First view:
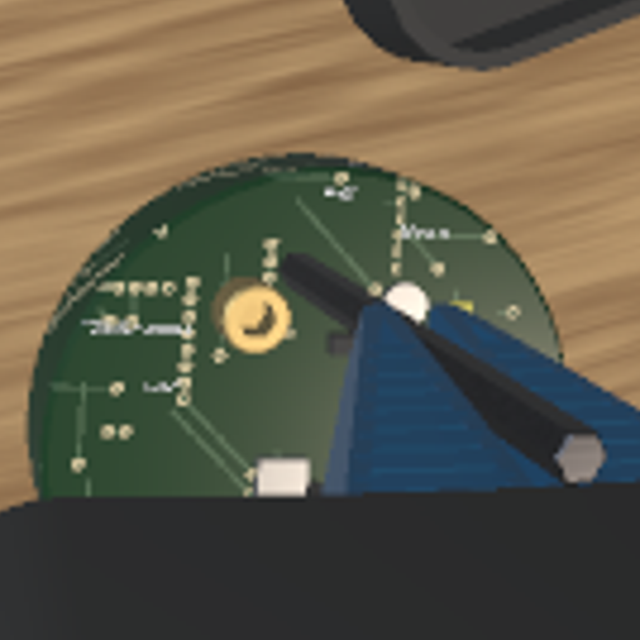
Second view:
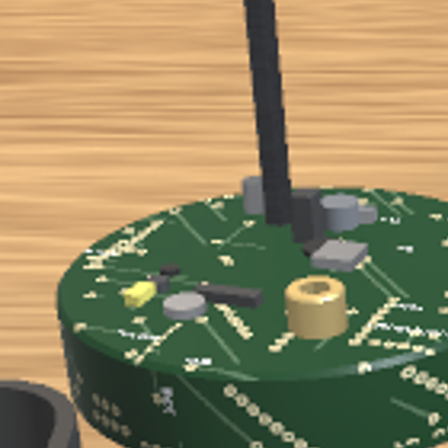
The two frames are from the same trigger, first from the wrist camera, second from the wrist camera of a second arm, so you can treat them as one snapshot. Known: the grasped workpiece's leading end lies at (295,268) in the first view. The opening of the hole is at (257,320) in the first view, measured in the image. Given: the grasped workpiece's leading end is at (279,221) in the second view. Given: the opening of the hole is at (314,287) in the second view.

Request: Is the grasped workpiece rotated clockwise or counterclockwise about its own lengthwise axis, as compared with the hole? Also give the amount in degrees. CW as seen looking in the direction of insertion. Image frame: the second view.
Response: Can't tell exactly from this view: somewhere between 6° clockwise and 27° counterclockwise. I'd look again from closer, or from another side.
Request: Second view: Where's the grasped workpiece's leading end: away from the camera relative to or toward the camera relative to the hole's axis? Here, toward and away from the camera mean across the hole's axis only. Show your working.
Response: The second view: tip at (279,221), hole at (314,287)
The first view: tip at (295,268), hole at (257,320)
Let g be the gap along the axis, d the offset away from the second view's camera, and s the offset to the right in the second view
s ≈ -4.2 mm
In the second view it looks 9.7 mm out along the axis: 0.91 g + 0.4 d = 9.7
In the first view it looks -0.5 mm out along the axis: 0.34 g + 0.84 d - 0.41 s = -0.5
Solving: g = 14.4 mm, d = -8.5 mm
Final answer: toward
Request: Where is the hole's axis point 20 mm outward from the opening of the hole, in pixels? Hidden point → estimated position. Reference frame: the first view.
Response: (302,357)
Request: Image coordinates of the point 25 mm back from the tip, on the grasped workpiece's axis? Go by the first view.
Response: (364,314)
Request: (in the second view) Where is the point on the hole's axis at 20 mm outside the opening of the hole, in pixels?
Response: (304,162)
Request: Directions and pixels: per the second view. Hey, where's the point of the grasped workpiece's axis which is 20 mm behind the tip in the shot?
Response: (266,85)
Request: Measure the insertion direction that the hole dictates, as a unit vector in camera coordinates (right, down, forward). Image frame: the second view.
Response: [0.00, 0.87, 0.49]
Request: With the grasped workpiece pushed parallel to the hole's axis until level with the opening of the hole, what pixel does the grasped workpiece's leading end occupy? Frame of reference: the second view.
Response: (288,313)
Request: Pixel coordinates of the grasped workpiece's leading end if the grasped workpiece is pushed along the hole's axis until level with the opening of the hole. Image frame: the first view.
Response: (263,247)
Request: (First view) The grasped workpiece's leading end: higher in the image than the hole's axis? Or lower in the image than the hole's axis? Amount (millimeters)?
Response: 9.4 mm higher
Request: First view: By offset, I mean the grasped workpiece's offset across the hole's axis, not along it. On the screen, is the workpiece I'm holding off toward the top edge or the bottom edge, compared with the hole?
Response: top
